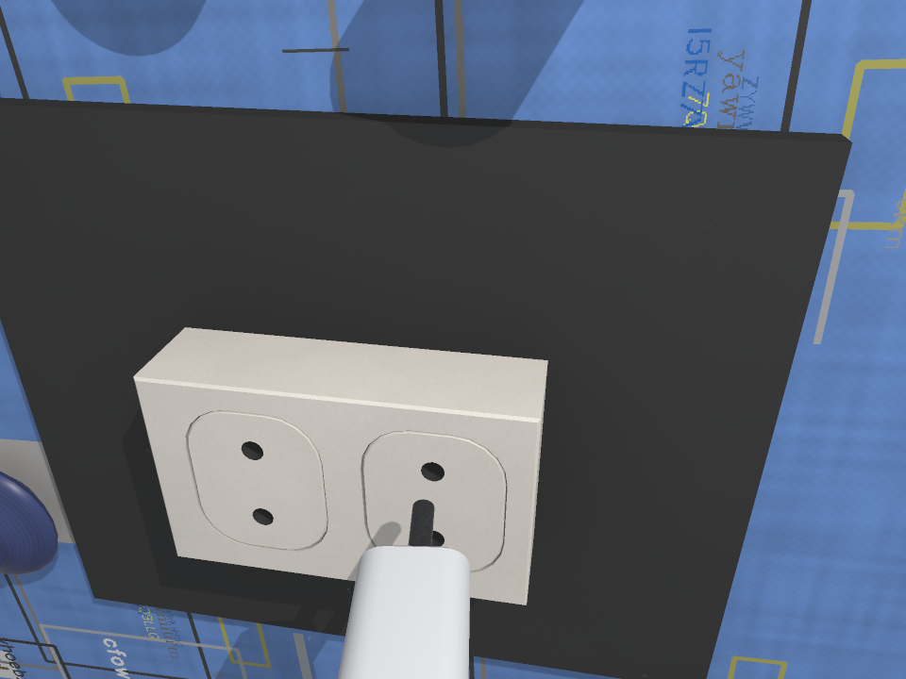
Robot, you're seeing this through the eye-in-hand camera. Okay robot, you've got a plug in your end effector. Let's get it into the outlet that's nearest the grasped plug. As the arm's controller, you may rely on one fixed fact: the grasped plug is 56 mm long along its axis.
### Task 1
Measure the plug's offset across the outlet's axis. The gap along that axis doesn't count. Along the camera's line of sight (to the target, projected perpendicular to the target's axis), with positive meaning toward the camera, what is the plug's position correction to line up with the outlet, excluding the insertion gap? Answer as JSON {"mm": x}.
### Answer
{"mm": 1}

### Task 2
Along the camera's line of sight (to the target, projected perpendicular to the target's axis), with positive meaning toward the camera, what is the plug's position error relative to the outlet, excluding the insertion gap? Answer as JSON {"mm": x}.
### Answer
{"mm": -1}

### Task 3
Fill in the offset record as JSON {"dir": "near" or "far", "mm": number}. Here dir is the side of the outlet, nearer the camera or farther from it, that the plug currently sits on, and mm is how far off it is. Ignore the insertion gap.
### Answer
{"dir": "far", "mm": 1}

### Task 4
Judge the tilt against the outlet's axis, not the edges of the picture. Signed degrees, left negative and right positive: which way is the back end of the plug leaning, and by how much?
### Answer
+8°
